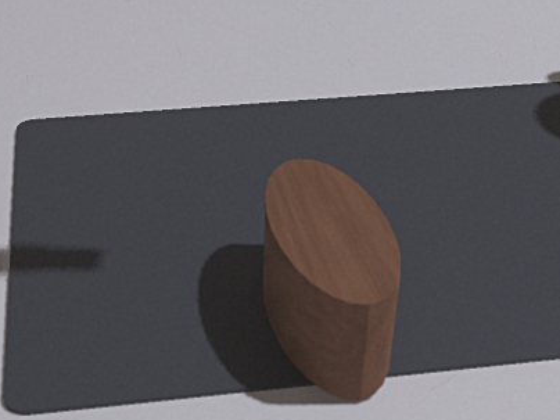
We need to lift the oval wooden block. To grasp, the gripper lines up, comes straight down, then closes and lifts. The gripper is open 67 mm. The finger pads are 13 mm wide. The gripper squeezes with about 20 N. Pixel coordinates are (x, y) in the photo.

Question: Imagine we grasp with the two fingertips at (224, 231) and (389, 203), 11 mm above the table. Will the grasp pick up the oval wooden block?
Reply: No.
